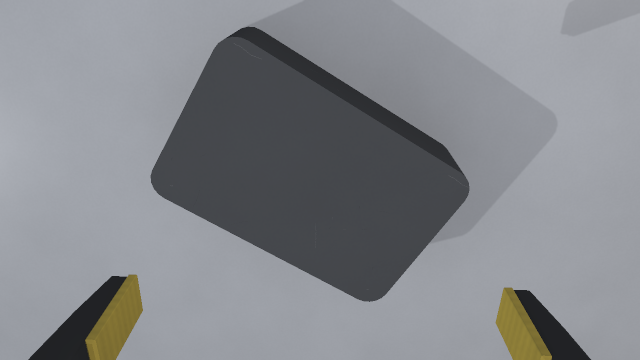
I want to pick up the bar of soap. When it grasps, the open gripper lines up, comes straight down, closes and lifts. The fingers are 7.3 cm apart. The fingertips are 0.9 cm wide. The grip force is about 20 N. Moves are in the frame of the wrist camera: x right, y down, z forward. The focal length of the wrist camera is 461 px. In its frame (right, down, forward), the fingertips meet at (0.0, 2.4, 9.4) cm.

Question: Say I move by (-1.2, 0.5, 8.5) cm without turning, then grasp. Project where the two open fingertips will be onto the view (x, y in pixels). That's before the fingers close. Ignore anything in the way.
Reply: (193, 252) and (382, 258)

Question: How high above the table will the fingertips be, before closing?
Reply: 1.2 cm

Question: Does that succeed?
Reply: No
